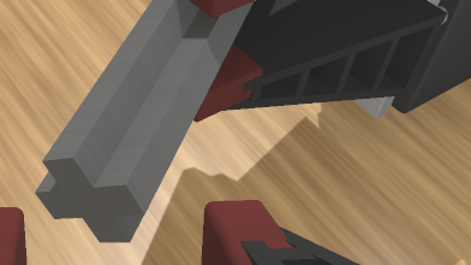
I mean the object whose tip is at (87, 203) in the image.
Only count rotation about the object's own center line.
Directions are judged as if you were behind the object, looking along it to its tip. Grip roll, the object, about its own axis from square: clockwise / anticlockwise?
clockwise
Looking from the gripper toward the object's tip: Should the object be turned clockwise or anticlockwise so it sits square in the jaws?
anticlockwise
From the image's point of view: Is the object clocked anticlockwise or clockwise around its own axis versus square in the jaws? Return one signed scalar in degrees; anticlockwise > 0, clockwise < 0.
31
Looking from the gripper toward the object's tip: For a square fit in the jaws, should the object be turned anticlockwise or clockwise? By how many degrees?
anticlockwise, 31°
